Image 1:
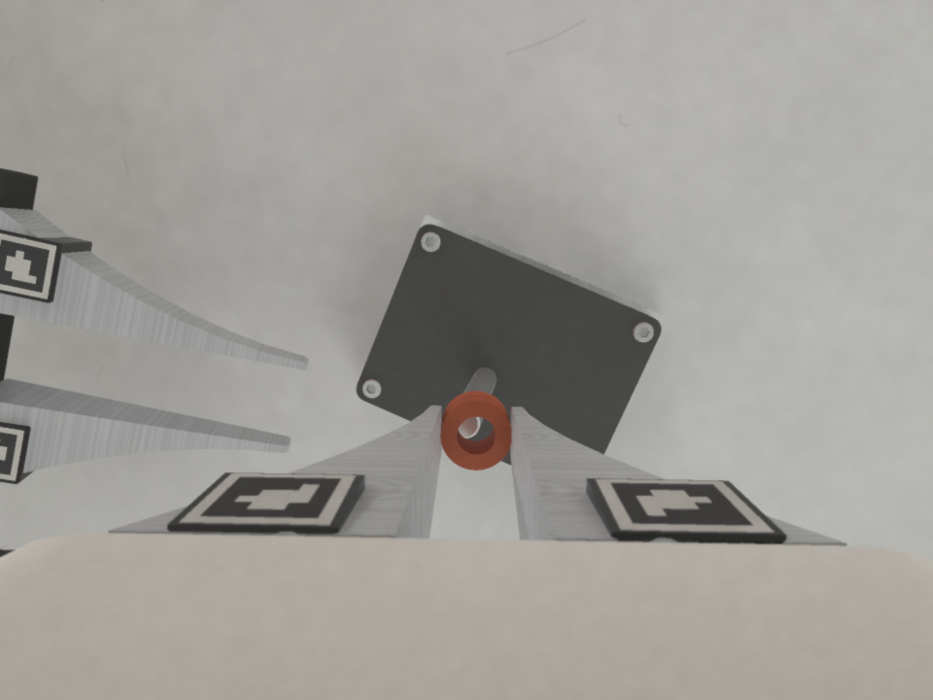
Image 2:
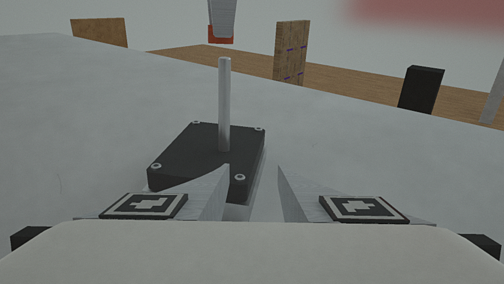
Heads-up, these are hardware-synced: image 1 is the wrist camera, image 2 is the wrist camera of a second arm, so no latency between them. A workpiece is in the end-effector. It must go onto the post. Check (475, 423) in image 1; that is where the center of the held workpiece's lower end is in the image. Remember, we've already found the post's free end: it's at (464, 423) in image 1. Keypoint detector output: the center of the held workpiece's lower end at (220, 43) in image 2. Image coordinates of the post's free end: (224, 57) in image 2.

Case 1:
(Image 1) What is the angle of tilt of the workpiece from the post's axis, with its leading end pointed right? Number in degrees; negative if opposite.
-6
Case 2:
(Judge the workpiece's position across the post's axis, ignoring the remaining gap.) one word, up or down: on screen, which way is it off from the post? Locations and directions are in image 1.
up
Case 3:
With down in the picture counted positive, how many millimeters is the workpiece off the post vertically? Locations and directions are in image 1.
-1.9 mm
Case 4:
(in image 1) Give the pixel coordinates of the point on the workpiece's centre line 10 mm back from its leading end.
(476, 435)
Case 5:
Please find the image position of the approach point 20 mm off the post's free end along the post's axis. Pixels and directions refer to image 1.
(453, 445)
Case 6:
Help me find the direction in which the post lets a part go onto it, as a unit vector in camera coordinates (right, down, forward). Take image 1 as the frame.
[0.11, -0.13, 0.99]
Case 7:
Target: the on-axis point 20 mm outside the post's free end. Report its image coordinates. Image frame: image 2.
(224, 22)
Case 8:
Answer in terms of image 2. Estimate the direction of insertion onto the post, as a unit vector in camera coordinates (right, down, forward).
[-0.04, 0.90, 0.43]
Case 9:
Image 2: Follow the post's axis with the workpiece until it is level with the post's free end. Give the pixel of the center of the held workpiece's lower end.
(220, 56)
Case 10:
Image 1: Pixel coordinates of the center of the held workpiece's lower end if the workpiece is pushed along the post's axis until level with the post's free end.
(478, 416)
